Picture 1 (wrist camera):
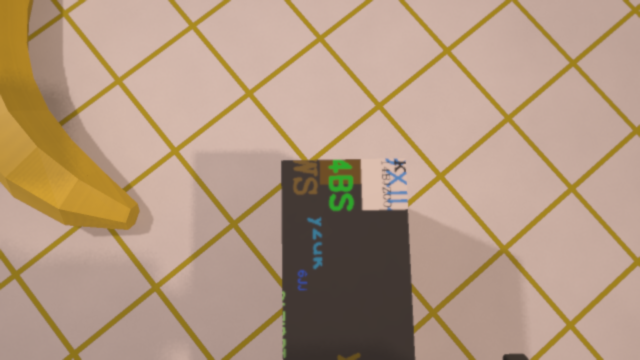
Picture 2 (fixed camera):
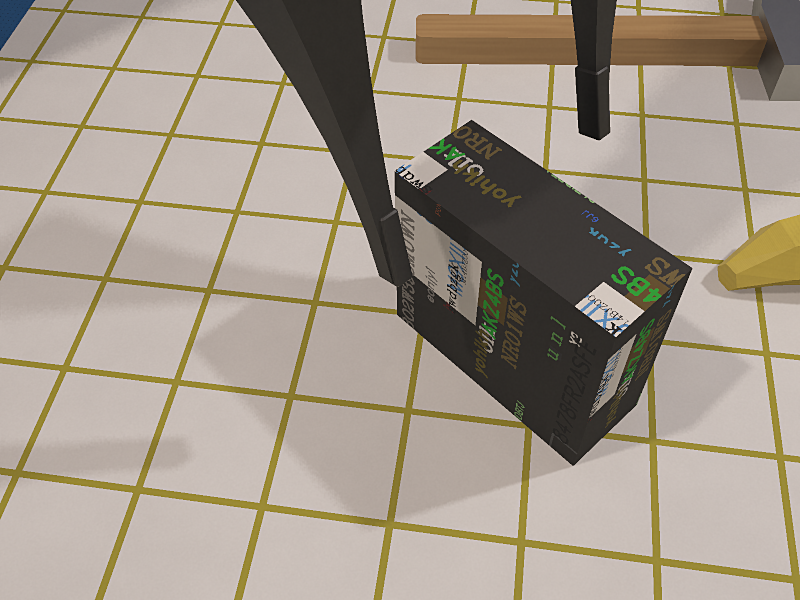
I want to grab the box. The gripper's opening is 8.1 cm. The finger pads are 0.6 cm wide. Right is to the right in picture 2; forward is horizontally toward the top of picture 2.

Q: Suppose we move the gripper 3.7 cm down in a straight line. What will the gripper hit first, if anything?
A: Nothing
